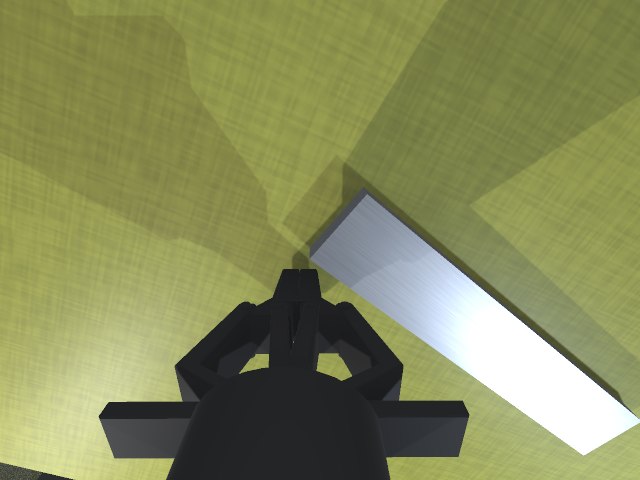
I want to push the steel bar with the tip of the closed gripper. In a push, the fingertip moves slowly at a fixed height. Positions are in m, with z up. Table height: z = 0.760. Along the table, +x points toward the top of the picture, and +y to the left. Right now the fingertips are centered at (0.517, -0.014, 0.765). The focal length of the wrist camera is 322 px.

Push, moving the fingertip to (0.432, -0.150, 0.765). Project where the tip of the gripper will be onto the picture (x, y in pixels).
(508, 395)

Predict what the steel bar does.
It slides along with almost no turn.

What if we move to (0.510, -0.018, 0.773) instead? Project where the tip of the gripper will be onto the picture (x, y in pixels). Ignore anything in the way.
(307, 305)
